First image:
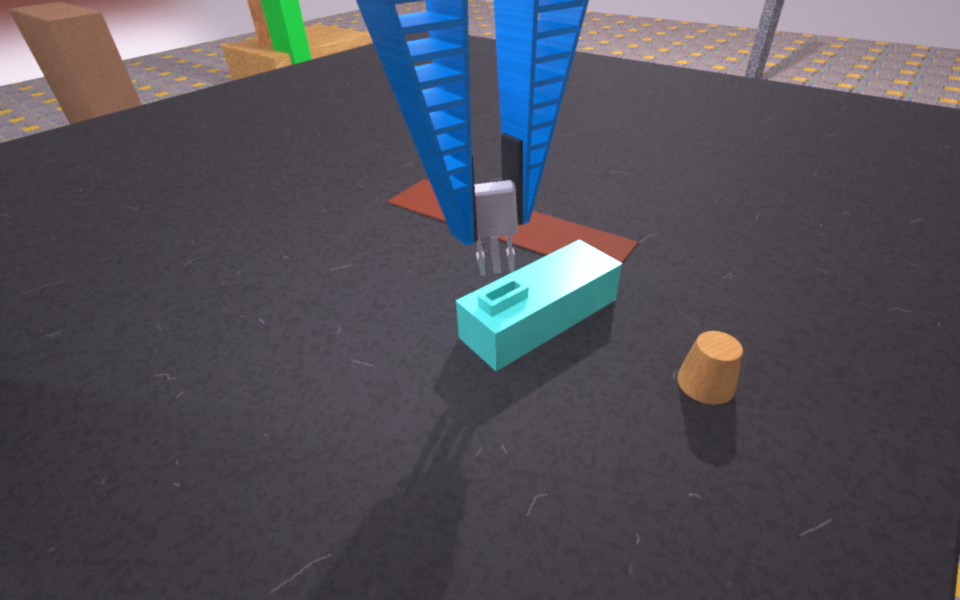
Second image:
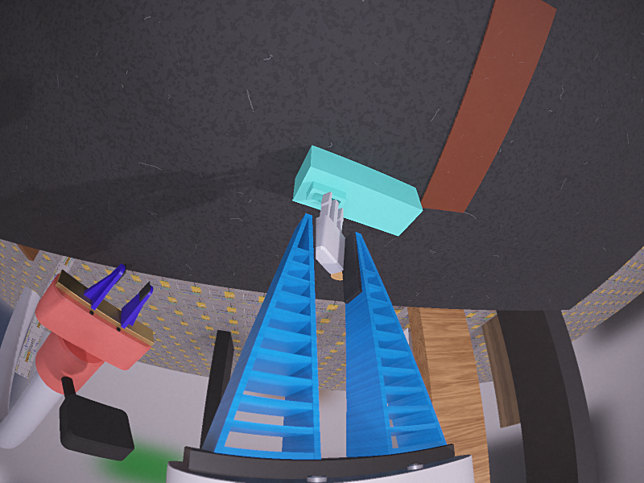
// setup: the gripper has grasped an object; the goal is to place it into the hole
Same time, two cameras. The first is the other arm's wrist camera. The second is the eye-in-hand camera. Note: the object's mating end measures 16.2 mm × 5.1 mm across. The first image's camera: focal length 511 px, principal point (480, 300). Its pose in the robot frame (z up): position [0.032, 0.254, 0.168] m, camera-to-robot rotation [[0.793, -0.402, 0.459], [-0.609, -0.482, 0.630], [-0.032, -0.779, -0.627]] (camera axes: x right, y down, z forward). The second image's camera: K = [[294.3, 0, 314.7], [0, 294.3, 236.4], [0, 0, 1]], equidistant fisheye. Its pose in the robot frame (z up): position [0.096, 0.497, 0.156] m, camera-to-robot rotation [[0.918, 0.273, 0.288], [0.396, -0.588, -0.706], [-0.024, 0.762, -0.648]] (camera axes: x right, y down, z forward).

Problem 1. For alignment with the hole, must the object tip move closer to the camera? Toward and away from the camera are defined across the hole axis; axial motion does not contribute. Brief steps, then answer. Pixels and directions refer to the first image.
The first image: tip at (497, 270), hole at (503, 290)
The second image: tip at (333, 202), hole at (326, 200)
Let g be the gap along the axis, d the offset away from the first image's camera, and s the offset to the right in the first image
s ≈ -2.6 mm
In the first image it looks 9.0 mm out along the axis: 0.79 g + 0.61 d = 9.0
In the second image it looks 4.0 mm across the axis (right is positive): 0.9 d + 0.44 s = 4.0
Solving: g = 7.0 mm, d = 5.7 mm
=> yes
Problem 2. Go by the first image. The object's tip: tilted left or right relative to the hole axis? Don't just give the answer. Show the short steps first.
Tip at (497, 270)
30 mm back along its center line: (491, 212)
If it were straight, that would be at (496, 209)
The difference has a component of 5.1 px left
At about 2.48 px/mm, that's 5.1 / 2.48 = 2.1 mm
Its tail end leans asin(2.1 / 30) = 4° that way, so its tip points right
=> right
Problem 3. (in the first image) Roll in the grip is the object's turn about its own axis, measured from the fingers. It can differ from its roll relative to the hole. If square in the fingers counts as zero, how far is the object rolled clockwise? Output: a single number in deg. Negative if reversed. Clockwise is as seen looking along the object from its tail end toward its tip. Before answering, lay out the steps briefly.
Across its tip, its midline runs from (480, 272) to (513, 268)
Square in the fingers, that would run from (483, 277) to (510, 263)
So it's rolled about 31° clockwise
=> +31
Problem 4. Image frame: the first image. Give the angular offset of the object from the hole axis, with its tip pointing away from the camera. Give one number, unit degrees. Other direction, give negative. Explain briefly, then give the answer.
If it were straight, the object would be seen about 54° from end-on
It's seen about 51° from end-on
Its tail end leans 54 - 51 = 3° closer to the camera, so its tip points farther from the camera
=> +3
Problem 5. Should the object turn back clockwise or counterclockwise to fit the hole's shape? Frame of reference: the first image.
counterclockwise
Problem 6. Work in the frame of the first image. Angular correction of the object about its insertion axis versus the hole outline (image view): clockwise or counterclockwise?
counterclockwise
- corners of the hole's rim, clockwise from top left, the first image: (484, 295), (513, 280), (522, 286), (492, 301)
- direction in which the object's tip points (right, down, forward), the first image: [0.10, 0.73, 0.67]
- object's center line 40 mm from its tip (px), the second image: (326, 259)
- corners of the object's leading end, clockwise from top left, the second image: (322, 194), (330, 191), (343, 209), (335, 212)
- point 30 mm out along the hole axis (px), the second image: (326, 239)
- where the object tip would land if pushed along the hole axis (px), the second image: (333, 193)
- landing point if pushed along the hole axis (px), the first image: (497, 282)
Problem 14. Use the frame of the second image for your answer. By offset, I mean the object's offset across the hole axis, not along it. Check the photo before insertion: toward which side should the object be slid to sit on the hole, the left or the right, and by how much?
The left, 4.0 mm
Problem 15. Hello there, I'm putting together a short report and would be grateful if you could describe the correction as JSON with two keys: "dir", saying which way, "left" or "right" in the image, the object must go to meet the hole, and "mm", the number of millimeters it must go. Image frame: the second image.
{"dir": "left", "mm": 4.0}
